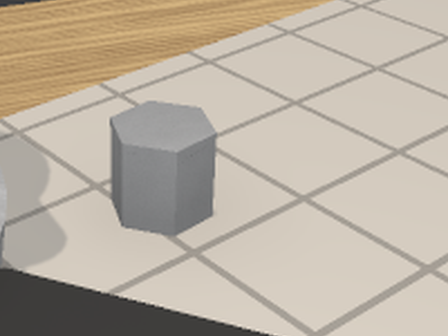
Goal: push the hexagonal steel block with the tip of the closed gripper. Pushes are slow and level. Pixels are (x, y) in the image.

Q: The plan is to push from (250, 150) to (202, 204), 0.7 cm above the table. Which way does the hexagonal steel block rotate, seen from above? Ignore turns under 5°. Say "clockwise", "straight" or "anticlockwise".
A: clockwise
